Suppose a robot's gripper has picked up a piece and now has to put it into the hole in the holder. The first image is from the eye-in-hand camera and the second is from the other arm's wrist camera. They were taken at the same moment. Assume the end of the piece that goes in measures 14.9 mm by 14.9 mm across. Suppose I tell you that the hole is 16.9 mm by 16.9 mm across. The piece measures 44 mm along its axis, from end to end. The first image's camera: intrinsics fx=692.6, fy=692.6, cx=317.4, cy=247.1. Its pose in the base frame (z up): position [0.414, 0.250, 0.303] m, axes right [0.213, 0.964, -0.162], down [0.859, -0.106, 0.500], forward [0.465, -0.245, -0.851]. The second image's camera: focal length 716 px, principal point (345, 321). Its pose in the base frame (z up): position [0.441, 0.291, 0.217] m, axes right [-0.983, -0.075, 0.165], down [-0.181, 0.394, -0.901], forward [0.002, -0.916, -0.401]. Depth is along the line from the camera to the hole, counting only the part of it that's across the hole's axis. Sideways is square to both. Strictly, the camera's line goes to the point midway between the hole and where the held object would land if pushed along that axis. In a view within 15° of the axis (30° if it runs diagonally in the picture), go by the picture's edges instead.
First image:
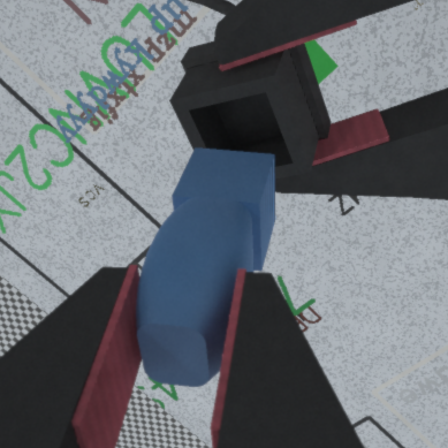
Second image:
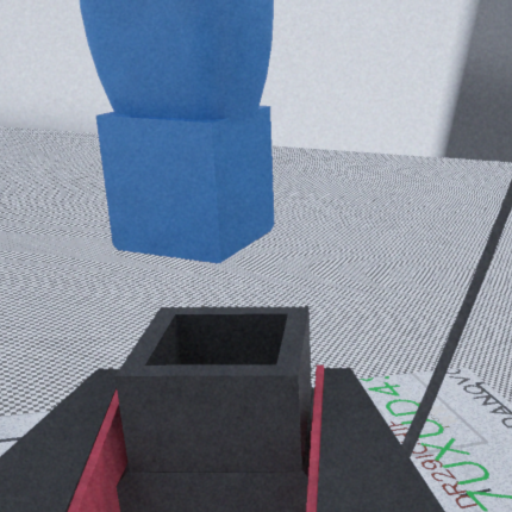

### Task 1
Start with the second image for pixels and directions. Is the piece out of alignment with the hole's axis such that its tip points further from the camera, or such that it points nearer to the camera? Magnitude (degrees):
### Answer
Further, 1°

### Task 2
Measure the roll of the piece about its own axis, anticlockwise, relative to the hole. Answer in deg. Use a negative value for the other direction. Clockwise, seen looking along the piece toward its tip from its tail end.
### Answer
-19

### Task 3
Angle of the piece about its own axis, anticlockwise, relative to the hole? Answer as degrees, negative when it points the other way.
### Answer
-19

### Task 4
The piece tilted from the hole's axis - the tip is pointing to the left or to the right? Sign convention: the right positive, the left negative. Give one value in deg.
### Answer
-1

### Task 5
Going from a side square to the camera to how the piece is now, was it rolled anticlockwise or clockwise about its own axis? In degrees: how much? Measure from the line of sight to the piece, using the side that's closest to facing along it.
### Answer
Clockwise, 32°

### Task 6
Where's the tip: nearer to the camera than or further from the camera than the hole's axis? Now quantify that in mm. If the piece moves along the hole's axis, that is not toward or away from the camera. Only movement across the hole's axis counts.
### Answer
Nearer, 1.2 mm
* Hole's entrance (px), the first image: (241, 137)
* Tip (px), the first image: (237, 182)
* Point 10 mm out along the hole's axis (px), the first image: (231, 164)
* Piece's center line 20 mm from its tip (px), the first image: (213, 248)
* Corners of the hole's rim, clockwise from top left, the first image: (188, 110), (265, 92), (293, 163), (220, 177)
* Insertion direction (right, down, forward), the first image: [0.12, -0.64, 0.76]
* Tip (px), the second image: (197, 240)
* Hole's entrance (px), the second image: (221, 337)
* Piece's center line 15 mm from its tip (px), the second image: (188, 120)
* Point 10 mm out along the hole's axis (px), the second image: (216, 269)
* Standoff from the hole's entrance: 14.5 mm
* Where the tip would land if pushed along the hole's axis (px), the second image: (207, 342)
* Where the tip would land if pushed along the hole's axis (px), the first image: (251, 142)
